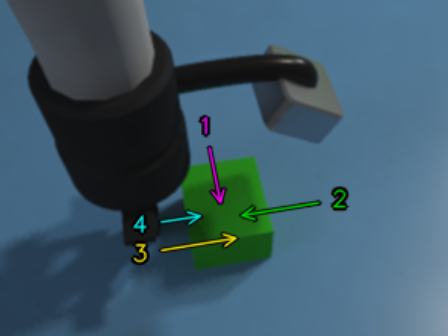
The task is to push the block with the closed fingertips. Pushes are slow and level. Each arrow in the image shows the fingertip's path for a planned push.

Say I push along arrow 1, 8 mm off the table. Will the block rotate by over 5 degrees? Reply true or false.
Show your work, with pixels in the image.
The push goes from [209, 147] to [220, 202].
In the image, it goes mostly down.
The center of mass is at [225, 212]. Projected to the push's height, it's at [225, 220].
The push's line passes through the center of mass.
Pushing down, through the center of mass, slides it with almost no turn.
Answer: false
